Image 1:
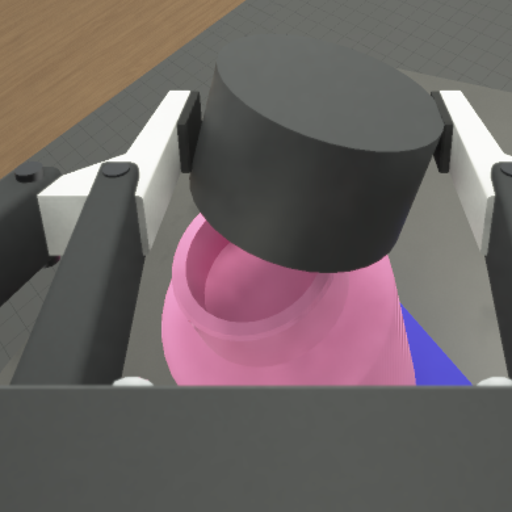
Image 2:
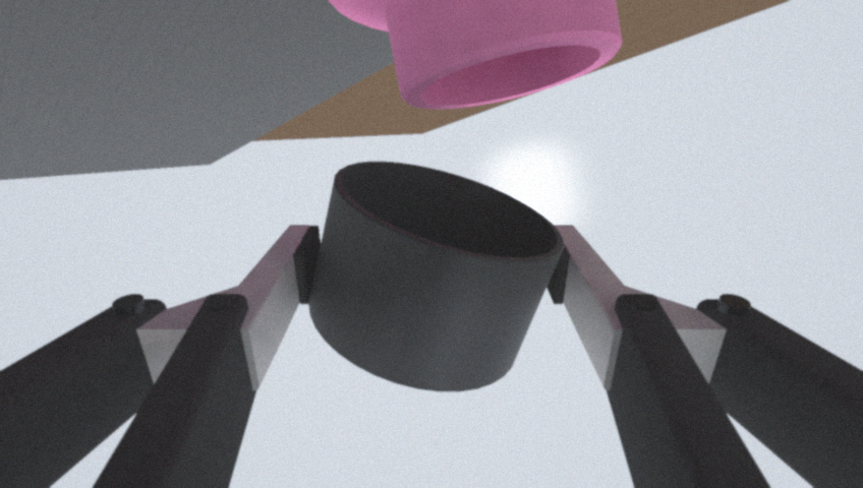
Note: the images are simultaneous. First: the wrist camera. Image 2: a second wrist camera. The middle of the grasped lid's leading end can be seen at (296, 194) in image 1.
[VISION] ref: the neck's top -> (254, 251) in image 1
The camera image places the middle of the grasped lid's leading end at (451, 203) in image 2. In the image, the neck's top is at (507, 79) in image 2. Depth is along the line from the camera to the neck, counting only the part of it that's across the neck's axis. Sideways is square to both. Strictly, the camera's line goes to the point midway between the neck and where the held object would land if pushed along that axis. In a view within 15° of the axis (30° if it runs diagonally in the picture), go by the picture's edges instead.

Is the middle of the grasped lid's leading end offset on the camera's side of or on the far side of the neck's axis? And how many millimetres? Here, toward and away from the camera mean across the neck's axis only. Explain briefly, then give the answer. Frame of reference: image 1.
Image 1: leading end at (296, 194), neck at (254, 251)
Image 2: leading end at (451, 203), neck at (507, 79)
Let g be the gap along the axis, d the offset away from image 1's camera, and s the offset to the right in image 1
s ≈ 15.1 mm
In image 1 it looks 6.6 mm out along the axis: 0.56 g + 0.83 d - 0.07 s = 6.6
In image 2 it looks 21.7 mm out along the axis: 0.98 g + 0.21 d + 0.04 s = 21.7
Solving: g = 22.9 mm, d = -6.2 mm
Final answer: camera's side, 6.2 mm
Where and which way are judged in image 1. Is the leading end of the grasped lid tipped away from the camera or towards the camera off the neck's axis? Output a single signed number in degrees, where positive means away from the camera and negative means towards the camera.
-9
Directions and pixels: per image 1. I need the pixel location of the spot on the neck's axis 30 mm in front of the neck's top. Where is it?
(220, 184)
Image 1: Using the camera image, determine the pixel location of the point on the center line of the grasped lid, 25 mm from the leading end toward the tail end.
(326, 102)
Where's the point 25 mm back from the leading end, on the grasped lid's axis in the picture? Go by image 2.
(420, 300)
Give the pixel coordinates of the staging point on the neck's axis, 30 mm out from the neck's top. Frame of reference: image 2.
(532, 220)
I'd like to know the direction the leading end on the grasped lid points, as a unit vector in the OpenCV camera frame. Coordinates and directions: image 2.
[0.27, -0.88, -0.39]
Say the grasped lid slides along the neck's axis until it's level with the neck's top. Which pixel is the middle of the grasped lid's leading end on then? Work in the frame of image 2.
(430, 95)
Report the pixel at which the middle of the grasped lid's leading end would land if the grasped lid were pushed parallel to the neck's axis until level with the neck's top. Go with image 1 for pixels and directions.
(315, 245)
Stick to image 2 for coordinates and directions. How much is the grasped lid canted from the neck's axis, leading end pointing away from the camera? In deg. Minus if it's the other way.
-18
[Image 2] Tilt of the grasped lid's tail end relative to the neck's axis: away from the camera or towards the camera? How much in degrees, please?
away, 18°
